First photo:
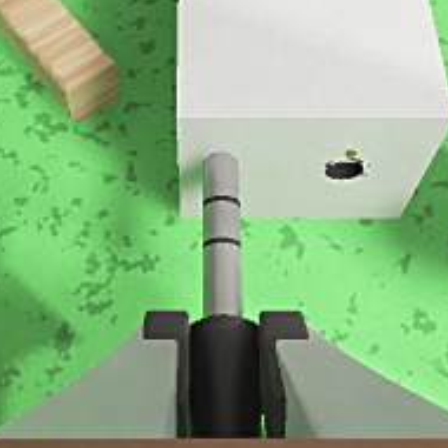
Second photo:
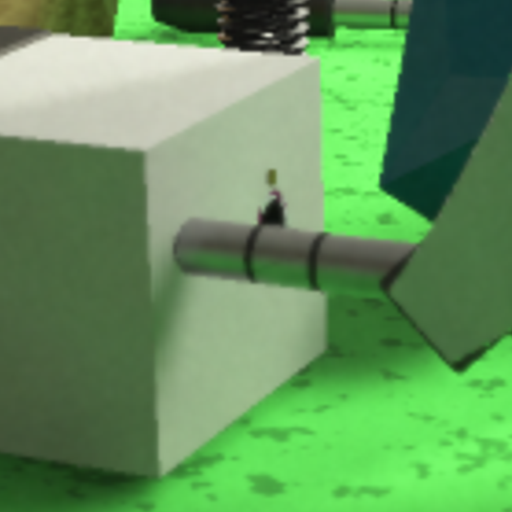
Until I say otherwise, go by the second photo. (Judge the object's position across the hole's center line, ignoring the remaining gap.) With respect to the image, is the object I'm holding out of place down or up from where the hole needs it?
down
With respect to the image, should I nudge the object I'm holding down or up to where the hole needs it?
up
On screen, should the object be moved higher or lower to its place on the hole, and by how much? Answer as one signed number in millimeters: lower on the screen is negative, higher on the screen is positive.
+3.0 mm
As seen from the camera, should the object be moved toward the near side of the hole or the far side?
far
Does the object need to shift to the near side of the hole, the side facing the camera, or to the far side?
far
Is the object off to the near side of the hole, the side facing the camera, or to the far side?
near
